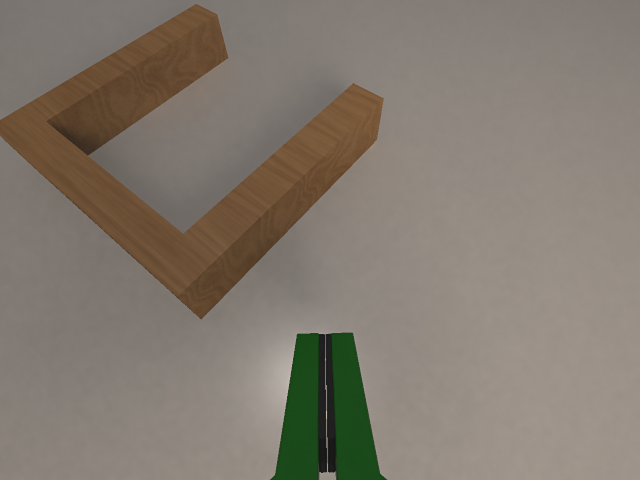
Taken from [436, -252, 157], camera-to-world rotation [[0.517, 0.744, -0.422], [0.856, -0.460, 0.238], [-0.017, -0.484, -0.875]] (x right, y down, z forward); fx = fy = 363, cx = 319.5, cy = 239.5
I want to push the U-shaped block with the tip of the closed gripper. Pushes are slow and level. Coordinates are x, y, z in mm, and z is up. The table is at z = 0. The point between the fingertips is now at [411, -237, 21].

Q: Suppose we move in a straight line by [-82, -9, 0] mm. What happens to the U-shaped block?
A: It slides along with almost no turn.

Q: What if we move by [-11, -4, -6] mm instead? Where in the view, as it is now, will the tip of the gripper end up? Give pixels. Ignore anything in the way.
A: [301, 334]

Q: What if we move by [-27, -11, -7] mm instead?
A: [266, 308]
